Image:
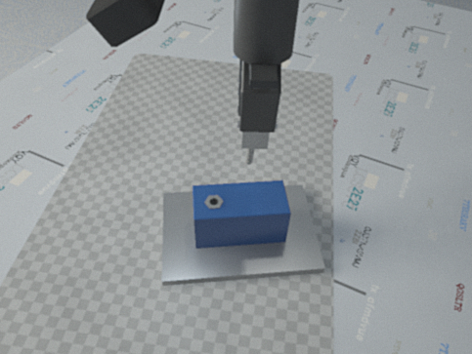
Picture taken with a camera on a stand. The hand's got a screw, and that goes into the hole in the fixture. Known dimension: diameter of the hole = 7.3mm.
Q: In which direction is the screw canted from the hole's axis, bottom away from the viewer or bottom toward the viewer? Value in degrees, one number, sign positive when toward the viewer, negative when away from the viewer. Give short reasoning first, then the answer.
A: If it were straight, the screw would be seen about 44° from end-on
It's seen about 43° from end-on
Its upper end leans 44 - 43 = 1° toward the viewer, so its bottom points away from the viewer
Answer: -1
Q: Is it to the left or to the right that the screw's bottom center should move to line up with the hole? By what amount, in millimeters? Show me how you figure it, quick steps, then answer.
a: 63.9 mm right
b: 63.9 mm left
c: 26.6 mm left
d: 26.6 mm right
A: Bottom at [248, 162], hole at [213, 201]
Gap along the axis ≈ 30.7 mm
Pushed straight in, it lands at [247, 187]
Its miss has a component of 32.7 px to the right
Scale that way ≈ 1.23 px/mm
Offset = 32.7 / 1.23 = 26.6 mm
Answer: c
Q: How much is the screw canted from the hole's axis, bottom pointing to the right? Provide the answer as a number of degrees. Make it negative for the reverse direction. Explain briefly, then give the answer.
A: Bottom at [248, 162]
10 mm back along its center line: [250, 153]
If it were straight, that would be at [249, 152]
The difference has a component of 0.8 px to the right
At about 1.32 px/mm, that's 0.8 / 1.32 = 0.6 mm
Its upper end leans asin(0.6 / 10) = 3° that way, so its bottom points to the left
Answer: -3
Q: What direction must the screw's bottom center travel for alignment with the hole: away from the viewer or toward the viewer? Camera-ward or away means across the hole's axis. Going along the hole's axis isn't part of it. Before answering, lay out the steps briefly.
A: Bottom at [248, 162], hole at [213, 201]
Gap along the axis ≈ 30.7 mm
Pushed straight in, it lands at [247, 187]
Its miss has a component of 14.4 px away from the viewer
Scale that way ≈ 0.95 px/mm
Offset = 14.4 / 0.95 = 15.2 mm
Answer: Toward
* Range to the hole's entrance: 36.0 cm
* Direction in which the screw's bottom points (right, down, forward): [-0.09, 0.69, 0.72]
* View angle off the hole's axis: 39°
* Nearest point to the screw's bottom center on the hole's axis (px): [213, 175]
